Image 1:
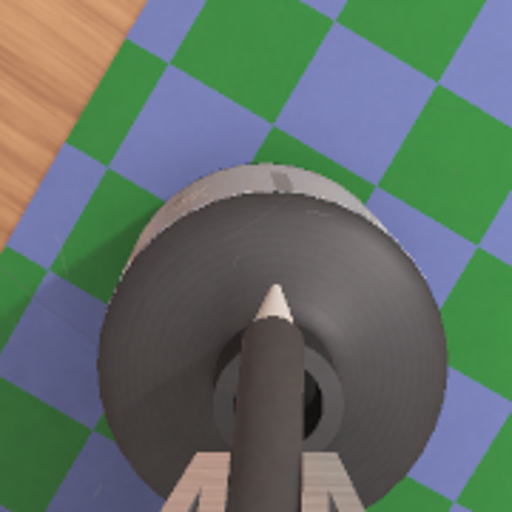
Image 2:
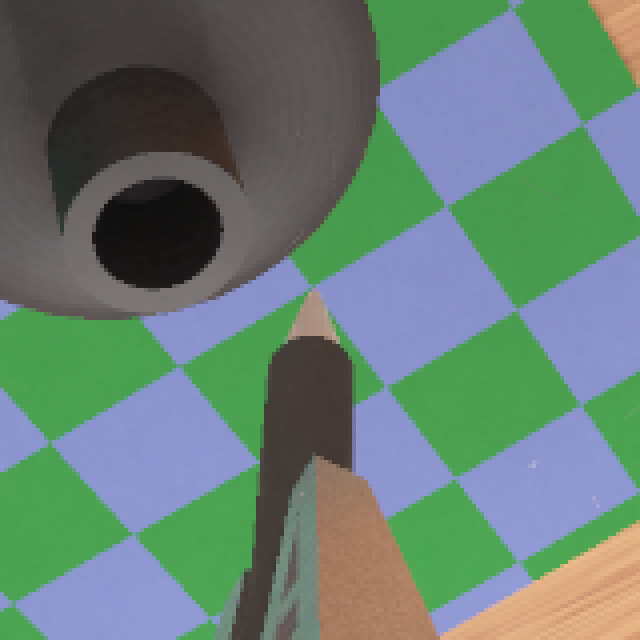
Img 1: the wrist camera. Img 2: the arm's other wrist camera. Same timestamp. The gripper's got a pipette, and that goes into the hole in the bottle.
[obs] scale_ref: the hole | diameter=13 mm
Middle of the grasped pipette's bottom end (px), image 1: (275, 288)
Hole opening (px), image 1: (278, 404)
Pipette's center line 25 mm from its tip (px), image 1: (271, 370)
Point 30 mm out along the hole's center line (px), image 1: (286, 458)
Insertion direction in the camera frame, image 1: [-0.05, -0.07, 1.00]
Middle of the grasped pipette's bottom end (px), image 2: (314, 296)
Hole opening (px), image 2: (158, 234)
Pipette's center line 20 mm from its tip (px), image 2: (310, 386)
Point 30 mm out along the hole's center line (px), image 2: (205, 418)
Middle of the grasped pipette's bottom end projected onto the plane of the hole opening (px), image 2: (310, 285)
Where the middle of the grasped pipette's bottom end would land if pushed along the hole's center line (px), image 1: (275, 286)
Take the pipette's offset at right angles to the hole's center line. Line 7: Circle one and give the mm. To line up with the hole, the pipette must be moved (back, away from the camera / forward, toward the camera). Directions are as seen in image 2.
Forward, toward the camera, 11 mm
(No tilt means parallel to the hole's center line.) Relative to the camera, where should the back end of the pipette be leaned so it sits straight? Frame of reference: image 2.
Away from the camera
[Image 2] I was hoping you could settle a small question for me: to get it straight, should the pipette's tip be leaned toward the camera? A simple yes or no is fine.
Yes
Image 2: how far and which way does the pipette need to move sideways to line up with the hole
13 mm left
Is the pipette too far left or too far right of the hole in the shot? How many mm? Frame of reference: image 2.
Right, 13 mm
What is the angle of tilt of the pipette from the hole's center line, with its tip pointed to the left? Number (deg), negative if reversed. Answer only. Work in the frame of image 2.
-10
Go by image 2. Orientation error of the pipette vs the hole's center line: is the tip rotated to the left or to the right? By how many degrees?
10° right
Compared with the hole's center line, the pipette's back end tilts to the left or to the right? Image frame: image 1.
Left
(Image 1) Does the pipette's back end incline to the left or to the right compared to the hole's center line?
Left
